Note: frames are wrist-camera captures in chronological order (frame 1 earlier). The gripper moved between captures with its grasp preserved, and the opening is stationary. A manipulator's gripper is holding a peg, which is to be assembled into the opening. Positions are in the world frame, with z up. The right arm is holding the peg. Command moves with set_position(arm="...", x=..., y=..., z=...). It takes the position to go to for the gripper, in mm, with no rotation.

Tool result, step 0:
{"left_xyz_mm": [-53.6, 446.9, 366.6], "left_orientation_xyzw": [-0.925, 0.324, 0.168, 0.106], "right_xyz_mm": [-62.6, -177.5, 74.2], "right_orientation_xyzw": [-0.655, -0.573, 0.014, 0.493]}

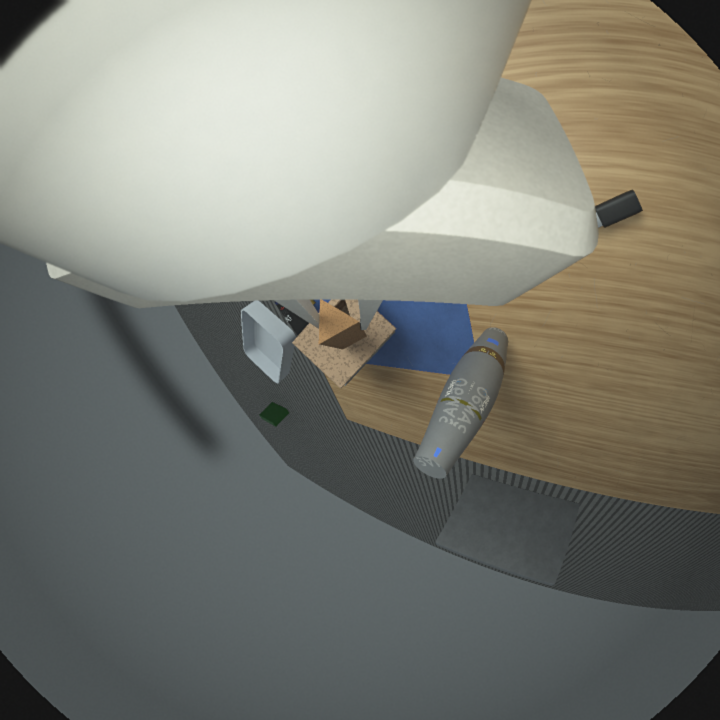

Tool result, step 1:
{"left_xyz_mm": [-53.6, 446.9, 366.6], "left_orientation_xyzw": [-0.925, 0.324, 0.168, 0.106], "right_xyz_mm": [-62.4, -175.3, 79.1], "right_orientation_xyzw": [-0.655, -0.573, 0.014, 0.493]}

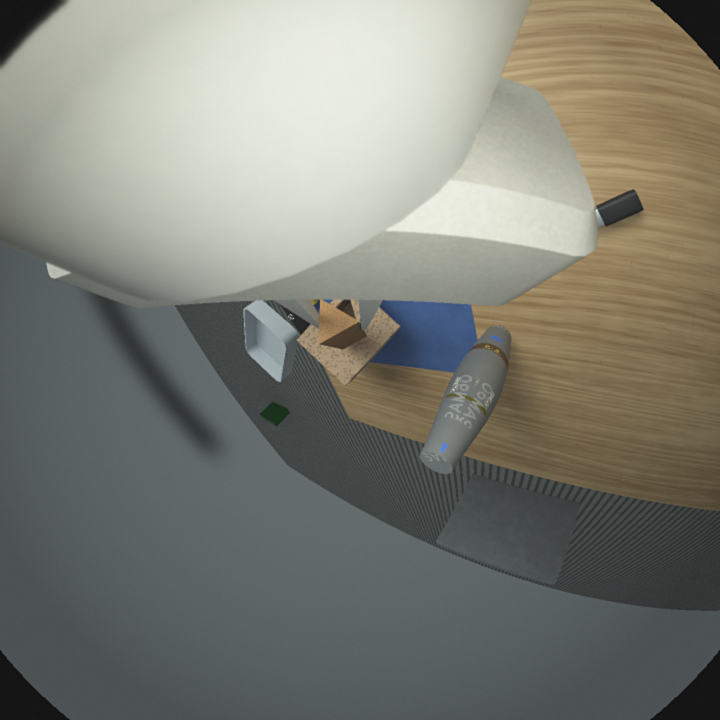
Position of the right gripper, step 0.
[-62.6, -177.5, 74.2]
